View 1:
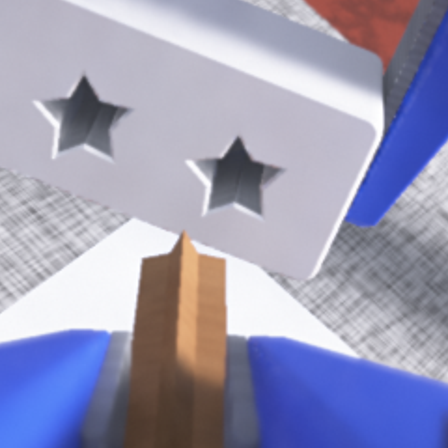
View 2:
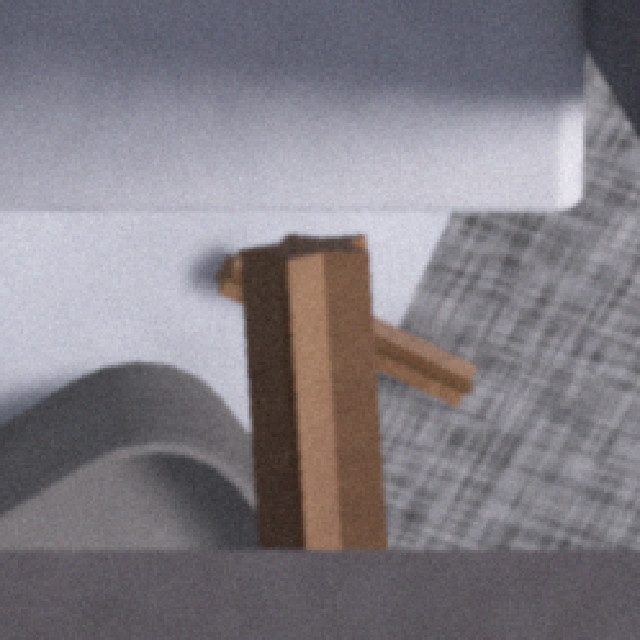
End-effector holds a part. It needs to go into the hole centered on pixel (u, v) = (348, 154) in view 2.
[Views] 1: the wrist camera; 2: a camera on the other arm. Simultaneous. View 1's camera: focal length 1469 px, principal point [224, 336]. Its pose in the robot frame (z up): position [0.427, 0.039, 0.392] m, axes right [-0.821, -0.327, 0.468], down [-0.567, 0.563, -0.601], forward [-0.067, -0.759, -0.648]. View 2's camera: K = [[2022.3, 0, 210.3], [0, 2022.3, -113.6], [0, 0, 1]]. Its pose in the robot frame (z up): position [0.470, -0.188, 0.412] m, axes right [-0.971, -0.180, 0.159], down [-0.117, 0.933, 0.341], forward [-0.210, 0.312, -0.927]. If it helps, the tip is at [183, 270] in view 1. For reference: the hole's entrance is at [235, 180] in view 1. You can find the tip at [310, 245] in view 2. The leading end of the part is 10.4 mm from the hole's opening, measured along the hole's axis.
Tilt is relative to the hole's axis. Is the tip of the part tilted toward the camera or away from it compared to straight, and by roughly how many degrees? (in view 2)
Away from the camera, 7°
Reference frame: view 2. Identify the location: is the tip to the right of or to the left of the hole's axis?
left
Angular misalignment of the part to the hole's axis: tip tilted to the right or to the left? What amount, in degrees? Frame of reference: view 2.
left, 4°
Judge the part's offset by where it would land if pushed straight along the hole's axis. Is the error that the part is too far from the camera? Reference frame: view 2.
Yes
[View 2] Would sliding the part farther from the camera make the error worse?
Yes
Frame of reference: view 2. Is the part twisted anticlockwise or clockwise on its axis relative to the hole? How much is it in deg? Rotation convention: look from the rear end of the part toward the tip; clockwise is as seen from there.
anticlockwise, 2°
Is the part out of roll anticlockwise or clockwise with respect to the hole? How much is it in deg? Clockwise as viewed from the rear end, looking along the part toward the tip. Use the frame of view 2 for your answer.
anticlockwise, 2°
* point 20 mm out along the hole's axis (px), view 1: [220, 247]
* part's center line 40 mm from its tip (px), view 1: [176, 416]
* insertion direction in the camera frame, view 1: [0.10, -0.50, 0.86]
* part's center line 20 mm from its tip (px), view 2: [325, 487]
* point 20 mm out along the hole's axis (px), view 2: [346, 404]
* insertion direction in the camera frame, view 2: [0.00, -0.99, -0.14]
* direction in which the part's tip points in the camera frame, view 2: [-0.06, -1.00, -0.02]
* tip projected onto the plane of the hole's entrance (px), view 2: [311, 121]
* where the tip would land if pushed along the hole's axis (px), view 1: [193, 235]
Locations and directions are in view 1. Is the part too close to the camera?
No.
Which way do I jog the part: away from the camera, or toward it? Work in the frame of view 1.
toward
